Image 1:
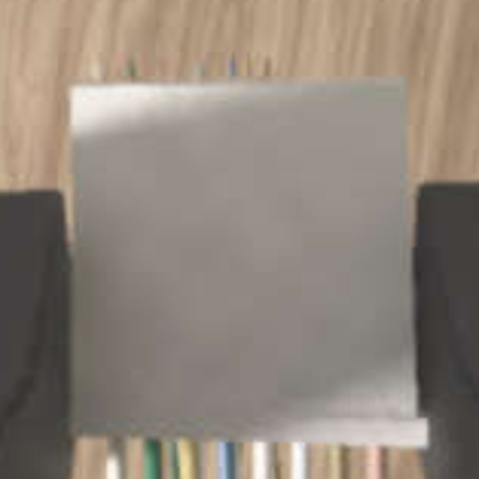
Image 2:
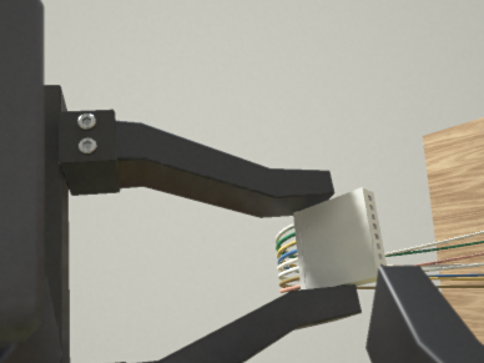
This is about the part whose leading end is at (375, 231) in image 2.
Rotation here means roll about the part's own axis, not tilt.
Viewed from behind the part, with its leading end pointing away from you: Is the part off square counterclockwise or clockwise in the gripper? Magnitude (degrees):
Counterclockwise, 7°

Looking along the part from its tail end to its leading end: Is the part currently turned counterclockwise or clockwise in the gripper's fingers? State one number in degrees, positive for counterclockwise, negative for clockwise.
+7
